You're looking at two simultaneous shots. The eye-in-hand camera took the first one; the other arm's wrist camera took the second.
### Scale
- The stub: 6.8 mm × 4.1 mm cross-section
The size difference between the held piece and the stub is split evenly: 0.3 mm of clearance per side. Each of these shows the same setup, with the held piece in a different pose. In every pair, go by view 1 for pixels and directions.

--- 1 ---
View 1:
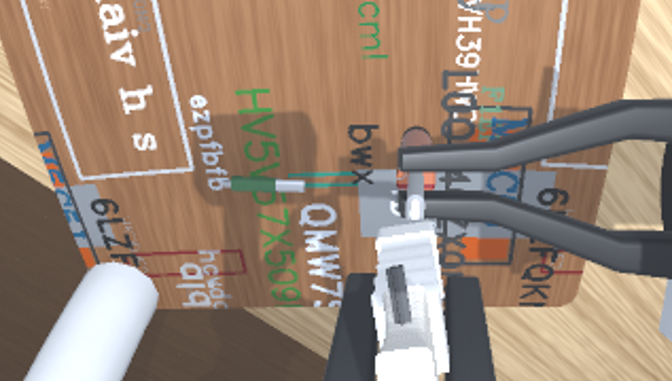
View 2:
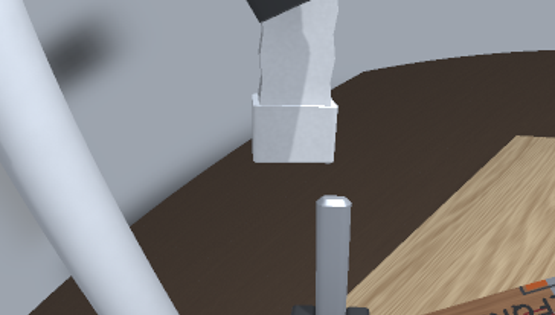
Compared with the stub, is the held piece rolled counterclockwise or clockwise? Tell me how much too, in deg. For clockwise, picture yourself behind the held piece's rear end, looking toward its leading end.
9.9 degrees counterclockwise

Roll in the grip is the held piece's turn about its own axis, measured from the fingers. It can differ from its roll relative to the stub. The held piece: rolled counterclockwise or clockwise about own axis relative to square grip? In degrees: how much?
10.2 degrees counterclockwise

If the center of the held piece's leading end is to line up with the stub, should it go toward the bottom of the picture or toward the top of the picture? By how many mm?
8 mm up

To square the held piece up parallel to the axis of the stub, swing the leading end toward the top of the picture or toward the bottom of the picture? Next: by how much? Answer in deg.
3.5 degrees up
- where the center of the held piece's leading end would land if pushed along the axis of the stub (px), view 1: (410, 245)
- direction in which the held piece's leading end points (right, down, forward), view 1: [0.05, -0.38, 0.92]

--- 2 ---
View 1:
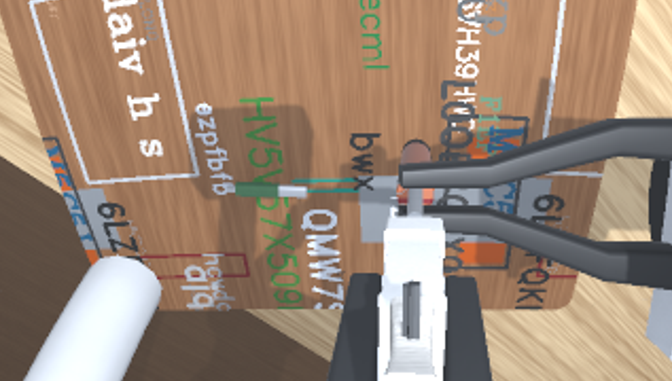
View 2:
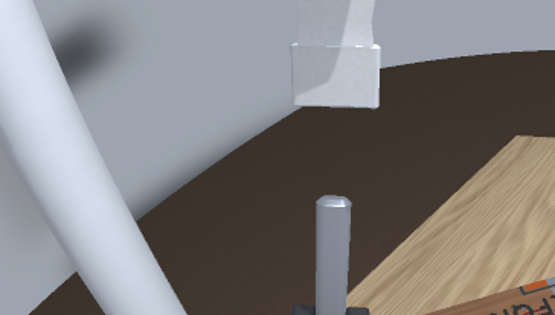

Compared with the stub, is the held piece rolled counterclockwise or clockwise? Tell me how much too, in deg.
0.0 degrees

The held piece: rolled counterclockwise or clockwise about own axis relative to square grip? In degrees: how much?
0.0 degrees

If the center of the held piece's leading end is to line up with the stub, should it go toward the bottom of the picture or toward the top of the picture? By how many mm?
0 mm

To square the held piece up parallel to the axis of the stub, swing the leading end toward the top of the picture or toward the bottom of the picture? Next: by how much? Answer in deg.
0.0 degrees
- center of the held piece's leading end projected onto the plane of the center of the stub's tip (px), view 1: (414, 226)
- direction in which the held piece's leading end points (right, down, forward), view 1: [0.07, -0.44, 0.90]
